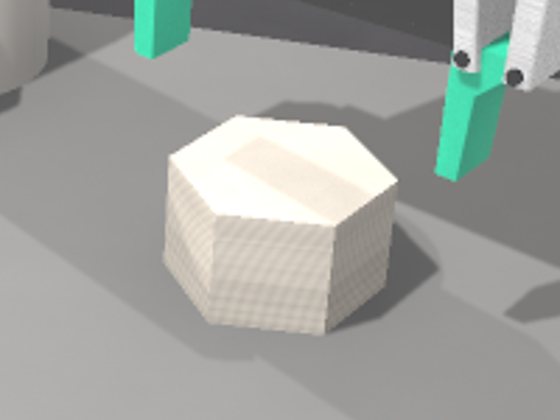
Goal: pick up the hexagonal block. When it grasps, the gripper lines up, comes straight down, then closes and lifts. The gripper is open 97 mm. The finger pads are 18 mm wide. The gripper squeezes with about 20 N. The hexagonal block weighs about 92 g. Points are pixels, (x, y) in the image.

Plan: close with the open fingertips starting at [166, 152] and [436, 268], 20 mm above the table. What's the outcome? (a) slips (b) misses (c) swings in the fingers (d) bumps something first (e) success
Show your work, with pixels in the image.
Way in: clear.
The fingers overlap it by 17 mm from their tips.
Width at the pads: 56 mm
Once gripped, the pads press on it head-on.
Weight: about 92 g
Center of mass: [278, 222], 8 mm horizontally from the middle of where it's gripped
The pads can hold that.
Answer: e
